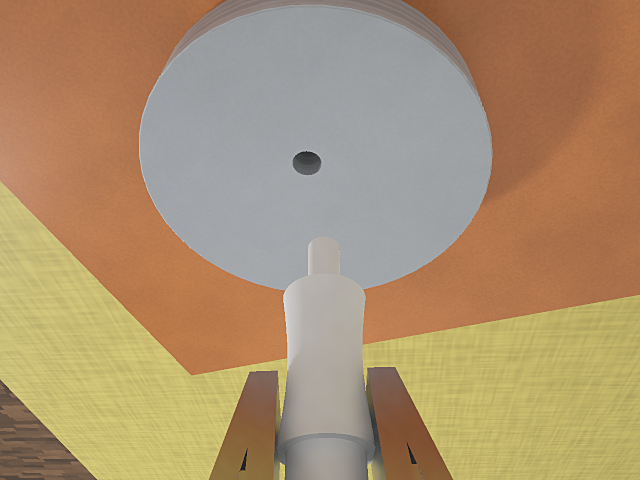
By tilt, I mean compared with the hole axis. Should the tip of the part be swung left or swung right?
It should be swung right.

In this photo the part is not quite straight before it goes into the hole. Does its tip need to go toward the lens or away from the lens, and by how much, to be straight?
Away from the lens, 2°

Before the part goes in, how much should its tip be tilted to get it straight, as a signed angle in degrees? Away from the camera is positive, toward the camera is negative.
+2°

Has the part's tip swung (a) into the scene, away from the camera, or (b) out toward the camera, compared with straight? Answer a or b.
b

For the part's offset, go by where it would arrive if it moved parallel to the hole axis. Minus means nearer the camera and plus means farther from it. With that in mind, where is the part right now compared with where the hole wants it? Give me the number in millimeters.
-0.7 mm

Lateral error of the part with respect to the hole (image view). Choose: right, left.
Right

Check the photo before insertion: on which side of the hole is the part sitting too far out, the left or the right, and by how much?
The right, 4.6 mm
